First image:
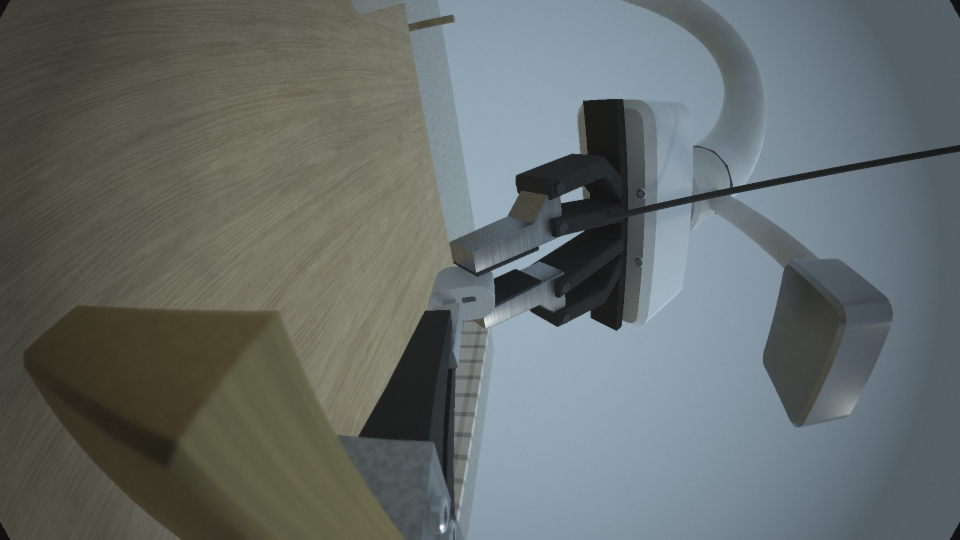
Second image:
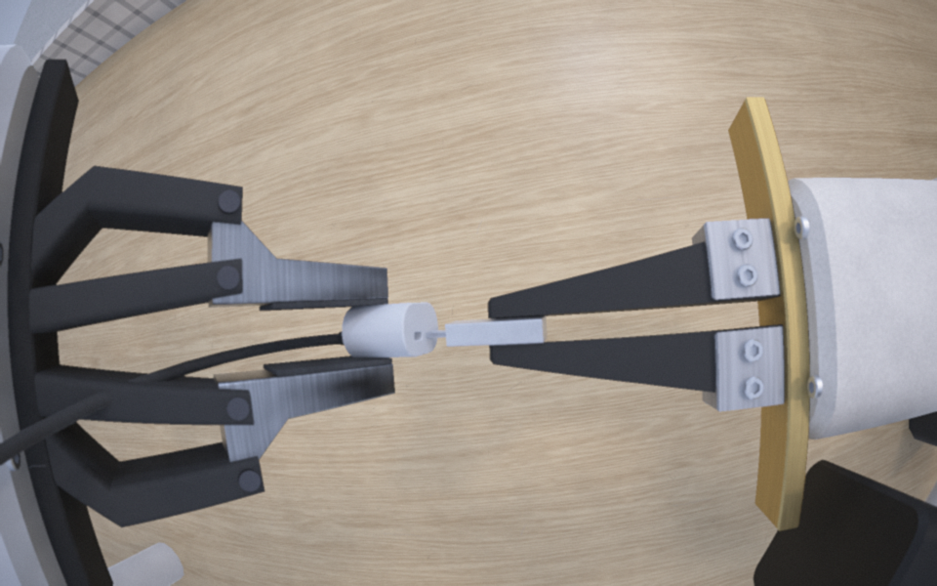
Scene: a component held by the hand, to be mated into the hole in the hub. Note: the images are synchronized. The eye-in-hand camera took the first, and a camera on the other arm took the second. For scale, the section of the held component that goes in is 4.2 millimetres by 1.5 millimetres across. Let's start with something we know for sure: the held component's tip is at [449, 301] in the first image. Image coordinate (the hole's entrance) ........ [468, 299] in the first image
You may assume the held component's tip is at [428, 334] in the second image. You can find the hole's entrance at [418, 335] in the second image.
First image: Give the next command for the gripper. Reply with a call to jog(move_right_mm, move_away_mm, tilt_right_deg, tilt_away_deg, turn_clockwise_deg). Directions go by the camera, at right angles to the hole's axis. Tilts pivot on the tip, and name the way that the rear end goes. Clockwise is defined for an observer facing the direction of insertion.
jog(5.9, -1.6, 0, 0, 3)
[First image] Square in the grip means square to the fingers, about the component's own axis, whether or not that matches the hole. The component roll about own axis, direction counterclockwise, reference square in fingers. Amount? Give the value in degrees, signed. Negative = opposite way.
8
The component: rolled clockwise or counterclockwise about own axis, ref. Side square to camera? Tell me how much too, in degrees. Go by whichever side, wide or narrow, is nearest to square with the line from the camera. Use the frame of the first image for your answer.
22° counterclockwise
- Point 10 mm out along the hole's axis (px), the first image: [467, 317]
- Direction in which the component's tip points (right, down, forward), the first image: [0.01, -0.44, 0.90]
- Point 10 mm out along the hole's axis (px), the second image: [458, 334]
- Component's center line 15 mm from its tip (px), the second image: [487, 331]
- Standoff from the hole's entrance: 0.2 mm
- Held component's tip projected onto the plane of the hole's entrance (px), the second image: [428, 334]
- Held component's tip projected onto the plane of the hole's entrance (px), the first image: [449, 301]
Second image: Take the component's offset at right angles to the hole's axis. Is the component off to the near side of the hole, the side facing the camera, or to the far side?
far
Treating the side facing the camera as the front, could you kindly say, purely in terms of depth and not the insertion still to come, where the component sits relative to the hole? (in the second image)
Behind it
